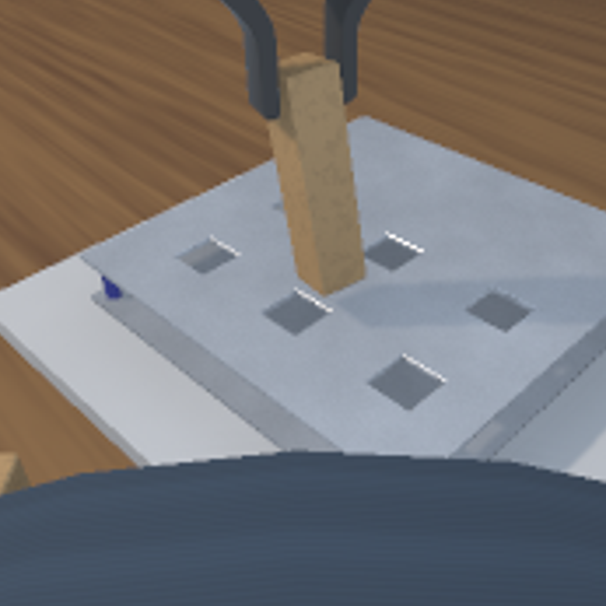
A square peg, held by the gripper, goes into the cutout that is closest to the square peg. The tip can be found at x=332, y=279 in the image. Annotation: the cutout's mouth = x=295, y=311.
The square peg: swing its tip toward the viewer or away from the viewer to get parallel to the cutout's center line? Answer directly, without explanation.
Away

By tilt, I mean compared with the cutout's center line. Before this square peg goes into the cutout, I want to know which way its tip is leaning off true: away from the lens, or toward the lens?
Toward the lens

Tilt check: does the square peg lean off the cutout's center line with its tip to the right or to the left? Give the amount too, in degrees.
Right, 7°

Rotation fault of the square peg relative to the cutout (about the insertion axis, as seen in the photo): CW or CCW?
CW

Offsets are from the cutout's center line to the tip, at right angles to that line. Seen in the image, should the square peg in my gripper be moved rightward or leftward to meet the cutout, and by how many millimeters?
Leftward, 10.2 mm

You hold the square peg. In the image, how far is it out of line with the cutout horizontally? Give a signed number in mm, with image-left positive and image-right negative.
-10.2 mm

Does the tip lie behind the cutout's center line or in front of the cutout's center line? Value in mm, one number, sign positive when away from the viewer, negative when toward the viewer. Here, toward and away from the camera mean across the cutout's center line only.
2.2
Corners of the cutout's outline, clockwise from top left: x=260, y=312, x=296, y=290, x=331, y=311, x=295, y=335
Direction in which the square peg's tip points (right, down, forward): [0.15, 0.80, 0.58]
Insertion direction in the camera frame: [0.03, 0.76, 0.65]
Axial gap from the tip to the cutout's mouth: 9.3 mm
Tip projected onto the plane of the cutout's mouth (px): x=332, y=305
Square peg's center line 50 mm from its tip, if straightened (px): x=330, y=104
